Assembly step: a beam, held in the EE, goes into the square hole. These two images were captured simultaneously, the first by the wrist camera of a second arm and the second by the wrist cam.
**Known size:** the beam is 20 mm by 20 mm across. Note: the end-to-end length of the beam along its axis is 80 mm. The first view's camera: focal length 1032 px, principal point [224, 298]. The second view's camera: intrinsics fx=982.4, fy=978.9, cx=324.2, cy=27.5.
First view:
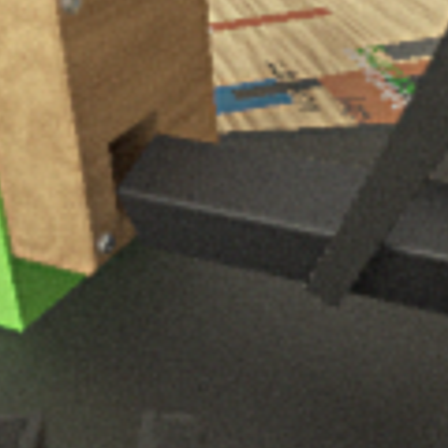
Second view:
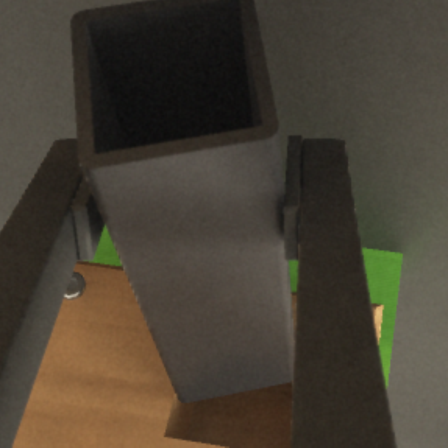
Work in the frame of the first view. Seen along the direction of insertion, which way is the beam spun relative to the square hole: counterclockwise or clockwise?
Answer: It's spun counterclockwise.
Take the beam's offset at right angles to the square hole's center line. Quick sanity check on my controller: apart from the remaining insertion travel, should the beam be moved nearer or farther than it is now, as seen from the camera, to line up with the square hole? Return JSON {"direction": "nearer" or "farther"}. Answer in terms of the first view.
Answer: {"direction": "nearer"}
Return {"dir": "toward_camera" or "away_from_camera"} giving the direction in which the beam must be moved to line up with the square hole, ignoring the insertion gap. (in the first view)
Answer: {"dir": "toward_camera"}
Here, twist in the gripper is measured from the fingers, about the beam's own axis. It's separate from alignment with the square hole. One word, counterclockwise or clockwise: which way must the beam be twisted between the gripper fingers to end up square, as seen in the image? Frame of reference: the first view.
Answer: clockwise
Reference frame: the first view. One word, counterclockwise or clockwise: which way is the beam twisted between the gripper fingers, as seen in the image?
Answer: counterclockwise
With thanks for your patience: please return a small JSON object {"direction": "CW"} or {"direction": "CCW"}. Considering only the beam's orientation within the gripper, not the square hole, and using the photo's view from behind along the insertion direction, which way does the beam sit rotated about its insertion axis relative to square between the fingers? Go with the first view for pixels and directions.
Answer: {"direction": "CCW"}
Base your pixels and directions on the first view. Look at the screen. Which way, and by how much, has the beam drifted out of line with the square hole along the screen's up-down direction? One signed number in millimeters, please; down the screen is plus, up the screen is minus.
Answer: +5 mm
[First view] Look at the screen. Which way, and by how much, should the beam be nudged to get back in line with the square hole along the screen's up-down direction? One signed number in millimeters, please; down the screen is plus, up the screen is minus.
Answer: -5 mm
